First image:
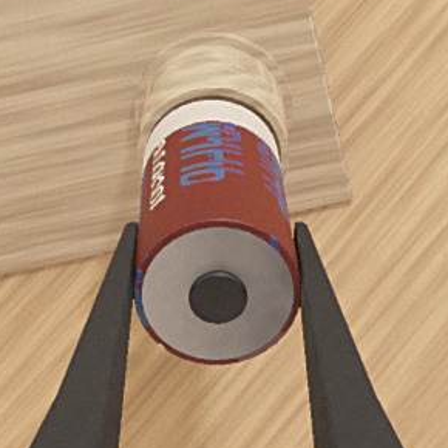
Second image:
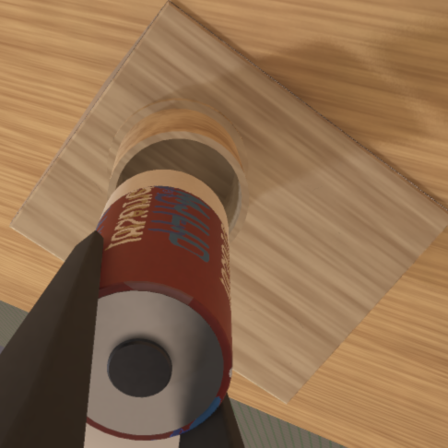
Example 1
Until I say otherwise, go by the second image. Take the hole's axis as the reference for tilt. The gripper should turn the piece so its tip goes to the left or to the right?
So the tip goes to the left.
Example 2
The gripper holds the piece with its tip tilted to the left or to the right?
The tip is tilted to the right.
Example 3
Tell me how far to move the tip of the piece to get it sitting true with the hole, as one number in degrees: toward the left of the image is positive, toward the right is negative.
3.3°
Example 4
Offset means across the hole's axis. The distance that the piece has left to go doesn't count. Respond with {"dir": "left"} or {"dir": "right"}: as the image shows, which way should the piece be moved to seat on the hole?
{"dir": "right"}
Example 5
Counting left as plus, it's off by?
2.8 mm
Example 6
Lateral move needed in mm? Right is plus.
2.8 mm
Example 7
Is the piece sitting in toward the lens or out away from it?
out
